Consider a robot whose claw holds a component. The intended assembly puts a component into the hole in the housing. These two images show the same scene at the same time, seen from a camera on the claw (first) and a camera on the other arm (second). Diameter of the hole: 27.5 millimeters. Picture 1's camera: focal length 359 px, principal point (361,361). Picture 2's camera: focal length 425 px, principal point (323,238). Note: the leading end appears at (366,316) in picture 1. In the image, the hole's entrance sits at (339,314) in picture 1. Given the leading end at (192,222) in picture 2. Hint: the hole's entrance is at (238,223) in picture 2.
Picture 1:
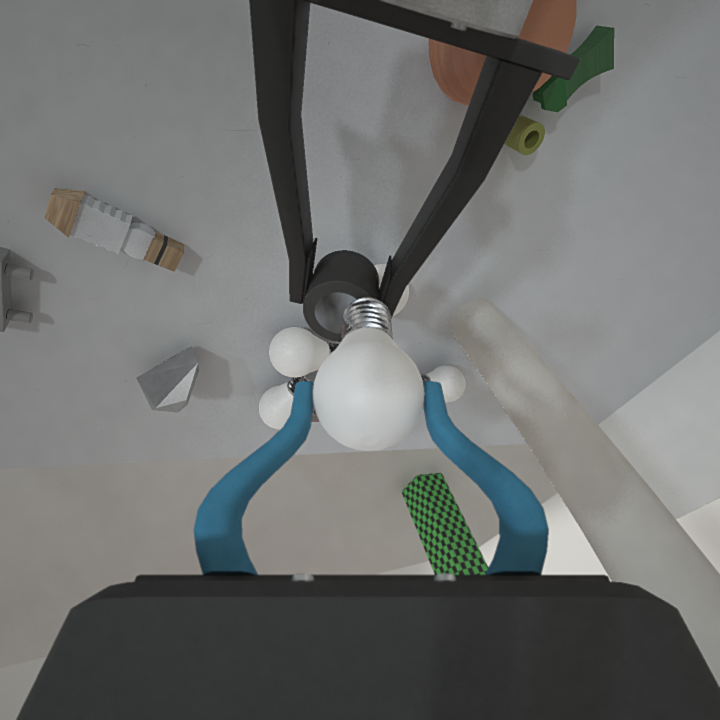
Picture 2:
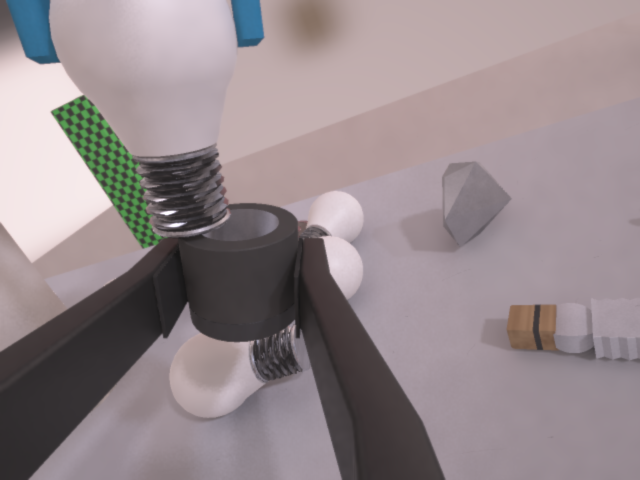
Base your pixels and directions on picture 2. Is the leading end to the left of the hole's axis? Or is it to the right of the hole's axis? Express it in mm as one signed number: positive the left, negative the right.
15.0
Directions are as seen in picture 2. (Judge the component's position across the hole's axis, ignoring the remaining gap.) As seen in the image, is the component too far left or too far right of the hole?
Too far left
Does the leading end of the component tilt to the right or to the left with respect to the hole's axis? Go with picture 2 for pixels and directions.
Right
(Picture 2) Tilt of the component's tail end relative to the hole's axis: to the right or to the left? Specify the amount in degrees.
4 degrees left
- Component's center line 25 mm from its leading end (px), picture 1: (367,347)
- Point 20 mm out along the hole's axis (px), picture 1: (335,337)
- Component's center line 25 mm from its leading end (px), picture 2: (175,148)
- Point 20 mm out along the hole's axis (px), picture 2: (233,166)
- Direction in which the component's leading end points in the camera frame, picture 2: [0.07, 0.90, 0.44]
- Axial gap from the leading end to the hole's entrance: 2.0 mm
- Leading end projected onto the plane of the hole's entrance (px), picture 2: (193,228)
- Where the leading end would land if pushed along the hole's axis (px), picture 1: (367,314)
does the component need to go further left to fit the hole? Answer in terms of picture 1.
yes
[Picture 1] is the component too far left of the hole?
no
